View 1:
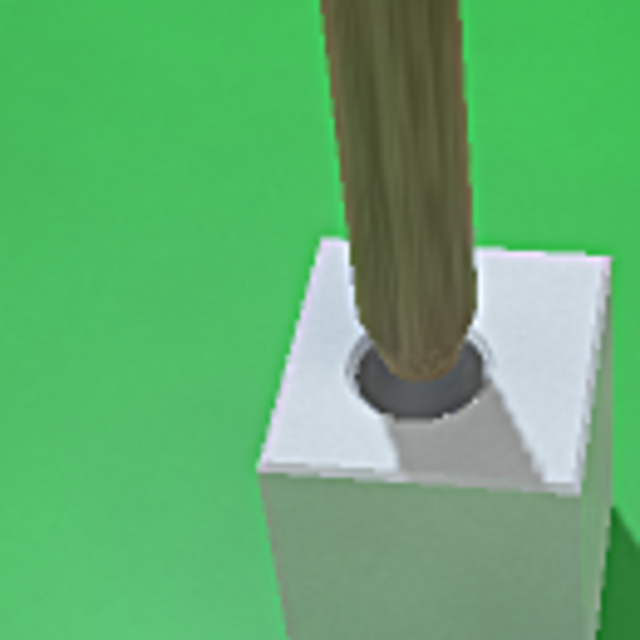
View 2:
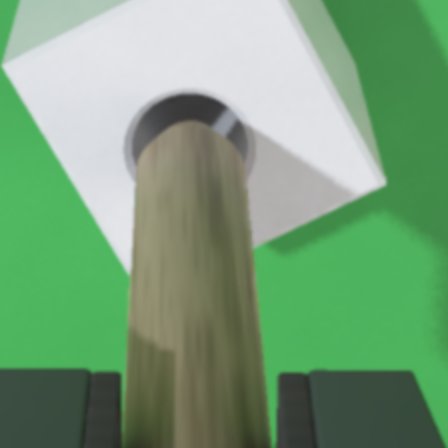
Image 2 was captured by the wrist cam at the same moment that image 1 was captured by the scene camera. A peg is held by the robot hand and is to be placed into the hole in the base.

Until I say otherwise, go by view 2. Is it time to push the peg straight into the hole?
Yes. It's lined up and straight, so slide it straight in.
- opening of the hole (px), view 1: [419, 366]
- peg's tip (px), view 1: [421, 355]
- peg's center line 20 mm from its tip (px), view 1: [407, 202]
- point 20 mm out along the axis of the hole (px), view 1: [405, 214]
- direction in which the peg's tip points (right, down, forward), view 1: [0.03, 0.71, 0.71]
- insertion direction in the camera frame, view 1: [0.03, 0.71, 0.70]
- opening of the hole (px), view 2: [189, 150]
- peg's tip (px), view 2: [190, 151]
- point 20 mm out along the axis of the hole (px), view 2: [190, 230]
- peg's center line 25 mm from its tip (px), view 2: [192, 256]
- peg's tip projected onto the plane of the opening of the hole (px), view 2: [189, 146]
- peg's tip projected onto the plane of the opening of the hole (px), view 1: [422, 364]
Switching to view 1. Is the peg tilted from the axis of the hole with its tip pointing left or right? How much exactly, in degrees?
0.2° left
